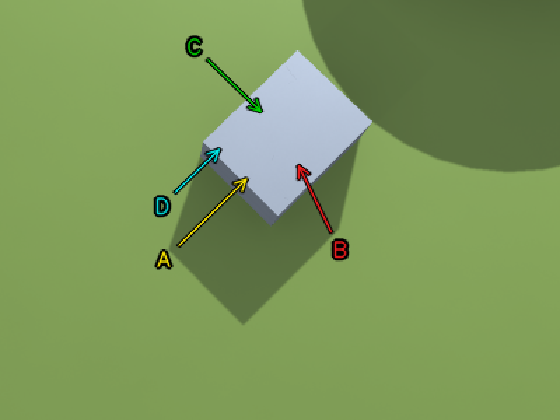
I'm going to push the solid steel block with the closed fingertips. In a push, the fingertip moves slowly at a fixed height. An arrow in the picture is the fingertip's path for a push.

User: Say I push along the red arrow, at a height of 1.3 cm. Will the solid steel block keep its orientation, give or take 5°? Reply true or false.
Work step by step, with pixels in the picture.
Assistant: The push goes from (331, 232) to (298, 166).
In the picture, it goes mostly up.
The center of mass is at (284, 139).
The push's line passes through the center of mass.
Pushing up, through the center of mass, slides it with almost no turn.
Answer: true
